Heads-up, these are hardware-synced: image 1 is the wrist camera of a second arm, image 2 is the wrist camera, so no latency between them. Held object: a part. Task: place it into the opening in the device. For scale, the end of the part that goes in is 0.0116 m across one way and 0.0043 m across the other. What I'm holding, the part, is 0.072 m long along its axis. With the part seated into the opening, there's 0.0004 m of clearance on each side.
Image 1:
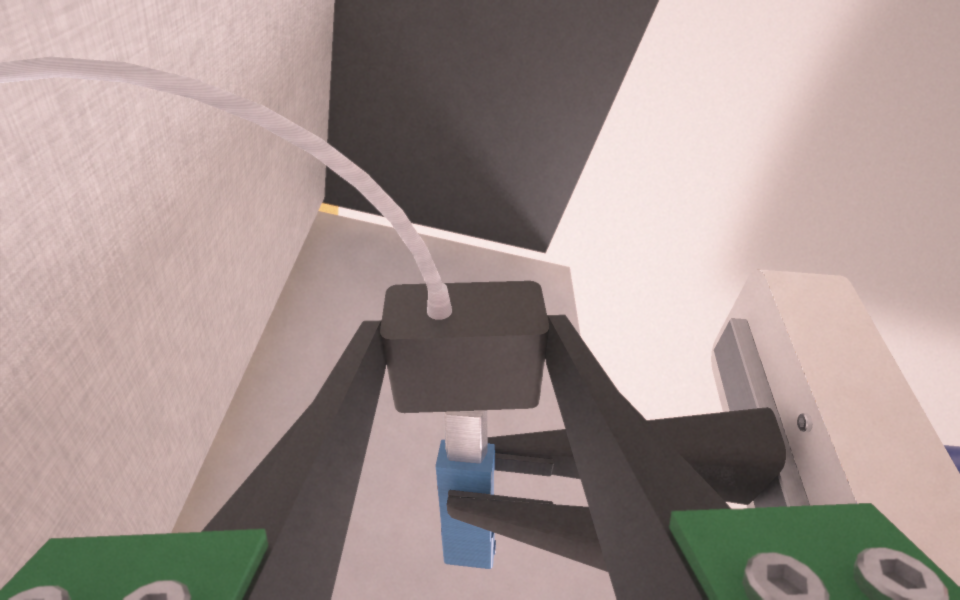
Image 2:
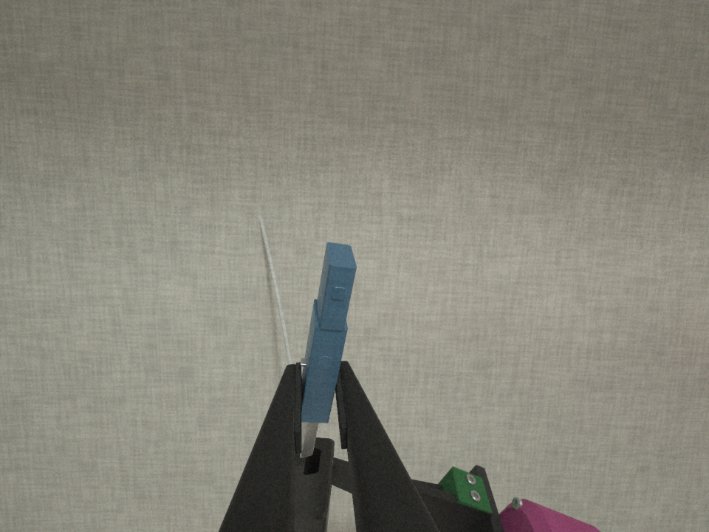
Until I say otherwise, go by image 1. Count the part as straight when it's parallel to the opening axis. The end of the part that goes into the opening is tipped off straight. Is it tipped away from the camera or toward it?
away
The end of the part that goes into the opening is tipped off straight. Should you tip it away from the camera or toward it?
toward
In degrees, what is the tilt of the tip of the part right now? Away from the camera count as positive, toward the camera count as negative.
+6.3°
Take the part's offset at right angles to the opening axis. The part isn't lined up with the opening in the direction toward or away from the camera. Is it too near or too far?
Too far
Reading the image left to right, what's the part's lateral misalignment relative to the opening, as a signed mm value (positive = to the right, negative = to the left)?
+4.2 mm
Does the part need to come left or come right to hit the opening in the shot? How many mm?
Left, 4.2 mm
